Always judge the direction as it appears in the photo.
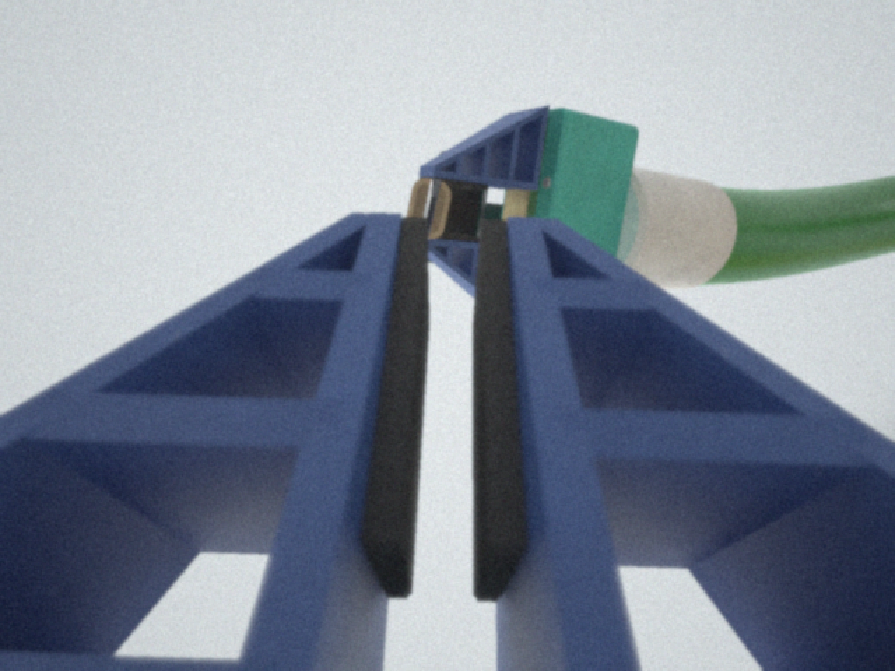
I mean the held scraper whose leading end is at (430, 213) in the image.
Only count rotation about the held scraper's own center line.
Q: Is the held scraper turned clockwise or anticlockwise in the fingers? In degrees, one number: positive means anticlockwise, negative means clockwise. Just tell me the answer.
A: -7
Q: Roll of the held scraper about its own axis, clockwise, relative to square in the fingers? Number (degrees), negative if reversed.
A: 7
